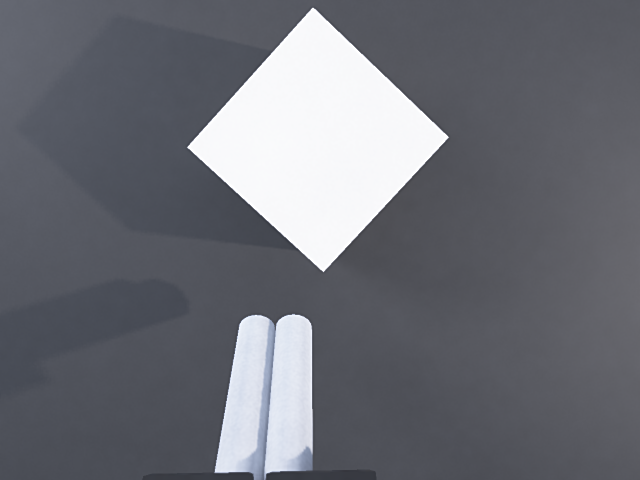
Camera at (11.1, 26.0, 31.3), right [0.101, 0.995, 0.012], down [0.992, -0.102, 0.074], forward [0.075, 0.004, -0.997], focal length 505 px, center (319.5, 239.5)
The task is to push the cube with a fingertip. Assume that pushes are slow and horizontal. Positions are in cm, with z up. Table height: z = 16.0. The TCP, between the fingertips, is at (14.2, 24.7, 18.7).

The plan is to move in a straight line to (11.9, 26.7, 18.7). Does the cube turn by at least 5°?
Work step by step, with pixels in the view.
The push goes from (276, 326) to (344, 230).
In the view, it goes mostly up.
The center of mass is at (317, 151).
The push's line passes right of the center of mass.
Pushing up, right of the center of mass, turns it counterclockwise.
Answer: Yes

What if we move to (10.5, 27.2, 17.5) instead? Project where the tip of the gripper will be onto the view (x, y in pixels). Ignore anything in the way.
(353, 175)
